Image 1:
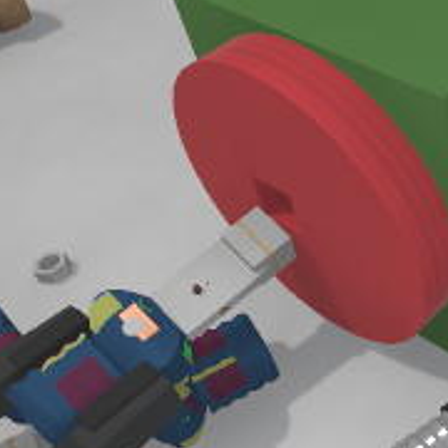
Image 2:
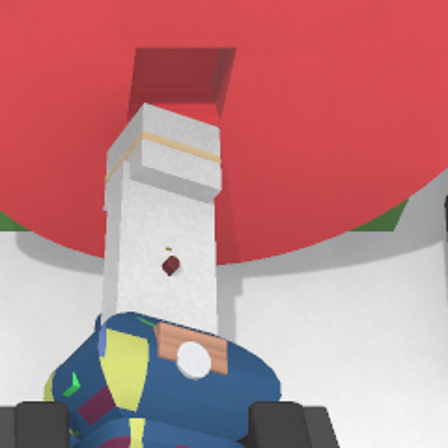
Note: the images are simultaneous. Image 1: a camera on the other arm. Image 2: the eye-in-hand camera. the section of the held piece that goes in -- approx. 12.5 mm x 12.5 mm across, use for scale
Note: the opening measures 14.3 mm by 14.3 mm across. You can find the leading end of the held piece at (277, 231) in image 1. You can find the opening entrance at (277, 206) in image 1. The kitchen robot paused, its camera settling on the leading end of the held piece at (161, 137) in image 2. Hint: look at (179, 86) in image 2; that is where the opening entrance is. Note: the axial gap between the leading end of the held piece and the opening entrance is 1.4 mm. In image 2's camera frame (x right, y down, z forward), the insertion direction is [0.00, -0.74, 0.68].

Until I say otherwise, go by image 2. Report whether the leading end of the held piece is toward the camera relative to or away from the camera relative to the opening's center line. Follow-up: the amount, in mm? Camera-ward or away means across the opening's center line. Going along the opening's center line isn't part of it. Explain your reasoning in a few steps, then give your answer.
Image 2: leading end at (161, 137), opening at (179, 86)
Image 1: leading end at (277, 231), opening at (277, 206)
Let g be the gap along the axis, d the offset away from image 2's camera, and s the offset to the right in image 2
s ≈ -3.9 mm
In image 2 it looks 7.0 mm out along the axis: 0.66 g + 0.75 d + 0.02 s = 7.0
In image 1 it looks 4.1 mm out along the axis: 0.93 g + 0.18 d - 0.33 s = 4.1
Solving: g = 1.4 mm, d = 8.2 mm
=> 8.2 mm away
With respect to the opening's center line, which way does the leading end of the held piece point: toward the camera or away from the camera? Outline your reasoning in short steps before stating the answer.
Leading end at (161, 137)
30 mm back along its center line: (159, 309)
If it were straight, that would be at (187, 295)
The difference has a component of 13.1 px away from the camera
At about 4.44 px/mm, that's 13.1 / 4.44 = 3.0 mm
Its rear end leans asin(3.0 / 30) = 6° that way, so its leading end points toward the camera
=> Toward
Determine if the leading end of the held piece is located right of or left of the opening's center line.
Left
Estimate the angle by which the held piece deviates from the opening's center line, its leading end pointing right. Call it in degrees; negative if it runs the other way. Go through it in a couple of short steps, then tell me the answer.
Leading end at (161, 137)
30 mm back along its center line: (159, 309)
If it were straight, that would be at (187, 295)
The difference has a component of 31.3 px left
At about 7.63 px/mm, that's 31.3 / 7.63 = 4.1 mm
Its rear end leans asin(4.1 / 30) = 8° that way, so its leading end points right
=> 8
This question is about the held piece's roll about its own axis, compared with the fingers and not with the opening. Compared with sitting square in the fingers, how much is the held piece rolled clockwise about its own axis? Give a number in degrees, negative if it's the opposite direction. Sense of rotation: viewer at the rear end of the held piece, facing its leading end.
20
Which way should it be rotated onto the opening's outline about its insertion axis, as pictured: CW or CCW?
CCW
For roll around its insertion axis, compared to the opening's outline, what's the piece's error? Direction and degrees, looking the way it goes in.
Clockwise 20°
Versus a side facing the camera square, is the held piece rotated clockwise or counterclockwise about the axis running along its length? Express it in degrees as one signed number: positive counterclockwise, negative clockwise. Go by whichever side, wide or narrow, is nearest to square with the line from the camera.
-27
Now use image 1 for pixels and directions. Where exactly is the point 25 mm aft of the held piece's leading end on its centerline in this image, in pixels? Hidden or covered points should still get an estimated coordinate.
(199, 294)
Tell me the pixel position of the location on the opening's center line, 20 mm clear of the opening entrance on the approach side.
(214, 253)
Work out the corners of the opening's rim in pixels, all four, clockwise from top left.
(250, 175), (288, 196), (303, 237), (266, 215)
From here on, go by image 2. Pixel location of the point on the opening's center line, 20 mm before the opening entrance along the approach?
(198, 184)
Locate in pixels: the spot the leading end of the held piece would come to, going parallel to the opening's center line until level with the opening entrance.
(160, 131)
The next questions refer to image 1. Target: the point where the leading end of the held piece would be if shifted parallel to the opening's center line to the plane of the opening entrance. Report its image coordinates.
(281, 228)
